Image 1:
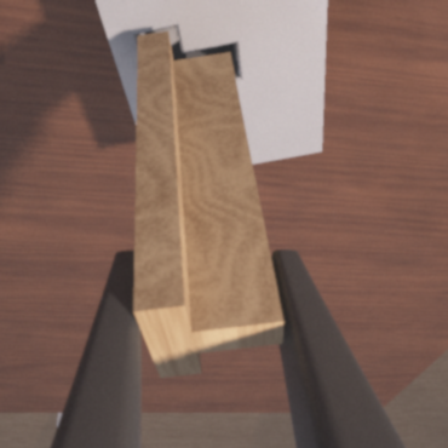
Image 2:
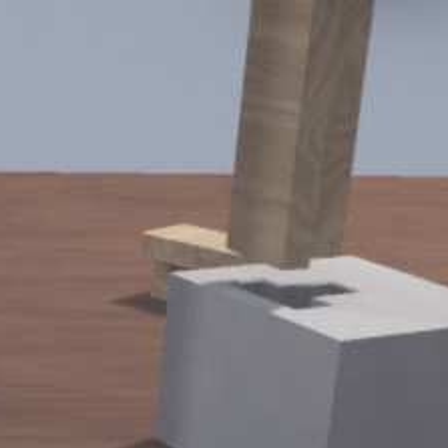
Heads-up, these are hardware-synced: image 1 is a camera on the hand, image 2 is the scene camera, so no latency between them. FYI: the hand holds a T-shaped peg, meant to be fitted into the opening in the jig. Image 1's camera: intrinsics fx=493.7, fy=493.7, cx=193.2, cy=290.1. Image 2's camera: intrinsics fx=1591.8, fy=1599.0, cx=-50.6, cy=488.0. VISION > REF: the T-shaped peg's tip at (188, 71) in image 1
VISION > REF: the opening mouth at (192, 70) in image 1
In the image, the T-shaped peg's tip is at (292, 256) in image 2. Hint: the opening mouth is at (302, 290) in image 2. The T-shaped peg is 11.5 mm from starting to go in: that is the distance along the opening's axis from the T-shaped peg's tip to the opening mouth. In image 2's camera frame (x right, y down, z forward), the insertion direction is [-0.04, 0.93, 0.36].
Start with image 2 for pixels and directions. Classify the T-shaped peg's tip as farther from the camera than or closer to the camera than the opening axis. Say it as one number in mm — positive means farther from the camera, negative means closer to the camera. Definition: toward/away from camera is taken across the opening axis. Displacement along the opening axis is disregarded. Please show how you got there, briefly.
Image 2: tip at (292, 256), opening at (302, 290)
Image 1: tip at (188, 71), opening at (192, 70)
Let g be the gap along the axis, d the offset away from image 2's camera, and s the offset to the right in image 2
s ≈ -5.3 mm
In image 2 it looks 12.2 mm out along the axis: 0.97 g + 0.23 d = 12.2
In image 1 it looks 0.1 mm out along the axis: 0.5 g - 0.7 d + 0.51 s = 0.1
Solving: g = 11.6 mm, d = 4.3 mm
=> 4.3
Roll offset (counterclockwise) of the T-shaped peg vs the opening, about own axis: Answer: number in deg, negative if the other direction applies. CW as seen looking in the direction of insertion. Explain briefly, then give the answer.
Across its tip, its midline runs from (252, 259) to (331, 253)
Matched to the opening, that would run from (254, 260) to (329, 253)
So it's rolled about 3° clockwise
=> -3
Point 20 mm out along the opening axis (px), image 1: (195, 96)
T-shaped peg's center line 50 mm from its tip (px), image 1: (196, 146)
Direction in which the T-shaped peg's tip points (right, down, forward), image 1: [-0.06, -0.81, 0.59]
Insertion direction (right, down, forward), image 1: [-0.06, -0.81, 0.59]
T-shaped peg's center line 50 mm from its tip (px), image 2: (308, 121)
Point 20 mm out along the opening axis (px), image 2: (309, 237)
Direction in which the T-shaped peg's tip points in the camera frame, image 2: [-0.04, 0.93, 0.36]
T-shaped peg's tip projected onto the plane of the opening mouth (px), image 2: (288, 286)
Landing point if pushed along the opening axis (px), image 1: (187, 57)
